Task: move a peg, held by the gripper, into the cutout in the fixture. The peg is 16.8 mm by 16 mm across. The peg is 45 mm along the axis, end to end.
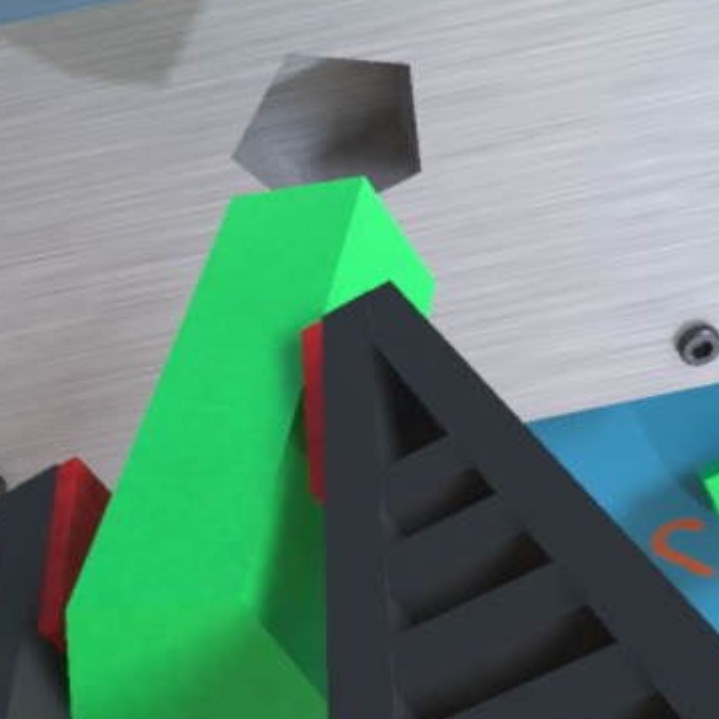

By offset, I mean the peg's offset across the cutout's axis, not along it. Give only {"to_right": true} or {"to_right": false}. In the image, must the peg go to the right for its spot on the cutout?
{"to_right": true}
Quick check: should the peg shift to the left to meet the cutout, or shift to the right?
It should shift to the right.
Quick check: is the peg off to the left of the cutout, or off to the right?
It's off to the left.
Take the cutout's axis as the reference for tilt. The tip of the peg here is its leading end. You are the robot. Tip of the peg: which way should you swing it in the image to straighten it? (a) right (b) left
b
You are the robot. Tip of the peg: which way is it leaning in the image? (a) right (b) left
a
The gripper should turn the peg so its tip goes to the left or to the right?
So the tip goes to the left.
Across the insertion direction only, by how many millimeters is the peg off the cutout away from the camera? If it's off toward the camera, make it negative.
-1 mm
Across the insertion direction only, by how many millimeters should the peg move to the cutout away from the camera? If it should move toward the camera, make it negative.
+1 mm
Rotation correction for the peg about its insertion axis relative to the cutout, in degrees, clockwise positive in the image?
+25
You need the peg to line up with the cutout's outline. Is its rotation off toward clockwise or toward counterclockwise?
It's off toward counterclockwise.
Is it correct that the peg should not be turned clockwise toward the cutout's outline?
No
